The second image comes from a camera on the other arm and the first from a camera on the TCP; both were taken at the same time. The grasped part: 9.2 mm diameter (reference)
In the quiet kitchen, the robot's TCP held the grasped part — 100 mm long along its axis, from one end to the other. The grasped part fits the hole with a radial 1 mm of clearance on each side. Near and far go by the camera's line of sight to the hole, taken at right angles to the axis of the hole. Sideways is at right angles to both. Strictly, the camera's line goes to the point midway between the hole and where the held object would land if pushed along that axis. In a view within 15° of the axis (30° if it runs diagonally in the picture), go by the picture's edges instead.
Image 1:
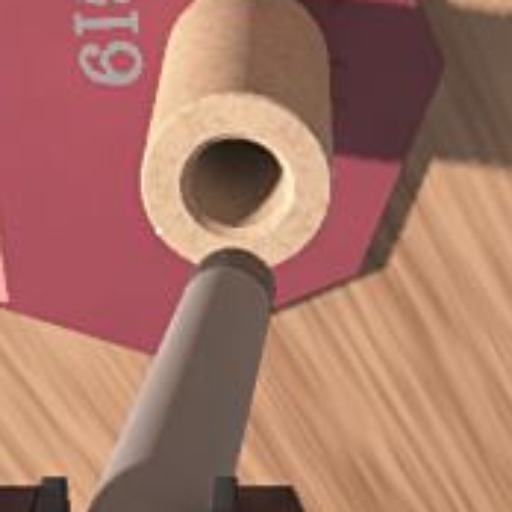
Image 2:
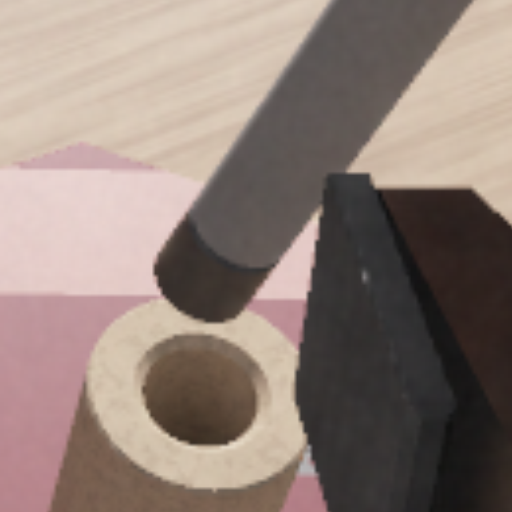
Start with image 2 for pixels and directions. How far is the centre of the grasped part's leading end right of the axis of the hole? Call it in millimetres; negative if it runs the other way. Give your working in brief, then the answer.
Leading end at (197, 287), hole at (202, 391)
Gap along the axis ≈ 18.2 mm
Pushed straight in, it lands at (164, 390)
Its miss has a component of 36.5 px left
Scale that way ≈ 10.55 px/mm
Offset = 36.5 / 10.55 = 3.5 mm
=> -3.5
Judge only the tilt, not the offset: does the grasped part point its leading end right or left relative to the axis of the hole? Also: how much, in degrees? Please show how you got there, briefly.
Leading end at (197, 287)
30 mm back along its center line: (339, 85)
If it were straight, that would be at (260, 87)
The difference has a component of 74.7 px right
At about 12.35 px/mm, that's 74.7 / 12.35 = 6.0 mm
Its back end leans asin(6.0 / 30) = 12° that way, so its leading end points left
=> left, 12 degrees
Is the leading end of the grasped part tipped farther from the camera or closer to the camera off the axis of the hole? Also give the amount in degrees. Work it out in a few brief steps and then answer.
Leading end at (197, 287)
30 mm back along its center line: (339, 85)
If it were straight, that would be at (260, 87)
The difference has a component of 30.7 px farther from the camera
At about 9.34 px/mm, that's 30.7 / 9.34 = 3.3 mm
Its back end leans asin(3.3 / 30) = 6° that way, so its leading end points closer to the camera
=> closer, 6 degrees
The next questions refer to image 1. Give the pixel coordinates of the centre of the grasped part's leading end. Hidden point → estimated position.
(233, 287)
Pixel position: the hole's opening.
(237, 186)
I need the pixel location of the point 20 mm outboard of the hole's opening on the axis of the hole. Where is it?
(230, 263)
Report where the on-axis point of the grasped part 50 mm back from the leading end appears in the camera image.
(183, 440)
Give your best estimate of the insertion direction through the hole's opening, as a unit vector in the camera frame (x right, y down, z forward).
[0.00, -0.55, 0.84]
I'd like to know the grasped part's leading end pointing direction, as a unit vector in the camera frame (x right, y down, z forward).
[0.04, -0.34, 0.94]
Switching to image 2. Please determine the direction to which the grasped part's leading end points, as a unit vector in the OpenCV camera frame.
[-0.25, 0.59, 0.77]
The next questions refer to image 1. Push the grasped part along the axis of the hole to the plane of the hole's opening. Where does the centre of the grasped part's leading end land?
(239, 216)
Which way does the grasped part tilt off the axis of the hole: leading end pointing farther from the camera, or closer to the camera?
farther
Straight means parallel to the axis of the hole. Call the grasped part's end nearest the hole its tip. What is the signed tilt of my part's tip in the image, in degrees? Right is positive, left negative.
4°
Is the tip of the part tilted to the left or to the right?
The tip is tilted to the right.
